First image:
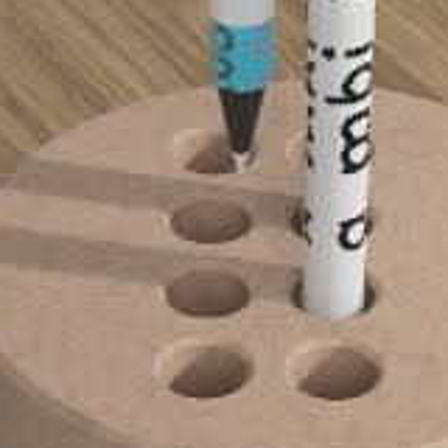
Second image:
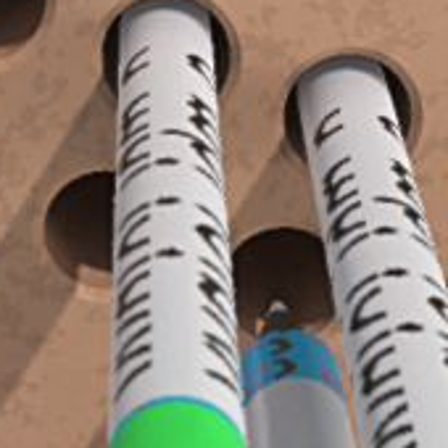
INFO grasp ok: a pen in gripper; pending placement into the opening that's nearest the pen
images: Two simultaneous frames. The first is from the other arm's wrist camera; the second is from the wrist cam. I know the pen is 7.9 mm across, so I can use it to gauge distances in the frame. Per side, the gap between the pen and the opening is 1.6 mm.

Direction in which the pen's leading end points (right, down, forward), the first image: [0.00, 0.77, 0.64]
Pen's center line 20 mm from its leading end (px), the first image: (241, 36)
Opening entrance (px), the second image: (283, 289)
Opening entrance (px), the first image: (207, 288)
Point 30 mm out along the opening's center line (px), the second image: (303, 432)
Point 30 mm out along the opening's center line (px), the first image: (205, 92)
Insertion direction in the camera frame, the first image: [0.01, 0.77, 0.64]
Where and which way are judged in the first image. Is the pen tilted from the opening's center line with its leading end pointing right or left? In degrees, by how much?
0 deg
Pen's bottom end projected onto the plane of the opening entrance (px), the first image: (240, 275)
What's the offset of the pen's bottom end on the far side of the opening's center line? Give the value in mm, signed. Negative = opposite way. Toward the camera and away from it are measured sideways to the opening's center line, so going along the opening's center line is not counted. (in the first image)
2.9
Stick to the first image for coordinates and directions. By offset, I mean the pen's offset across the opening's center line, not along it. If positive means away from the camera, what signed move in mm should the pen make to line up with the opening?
-2.9 mm
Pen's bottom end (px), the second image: (277, 305)
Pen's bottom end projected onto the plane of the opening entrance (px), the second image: (268, 236)
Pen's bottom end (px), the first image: (240, 172)
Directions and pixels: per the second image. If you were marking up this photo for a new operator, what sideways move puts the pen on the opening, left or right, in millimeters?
Right, 0.7 mm
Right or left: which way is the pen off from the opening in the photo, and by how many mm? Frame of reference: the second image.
Left, 0.7 mm
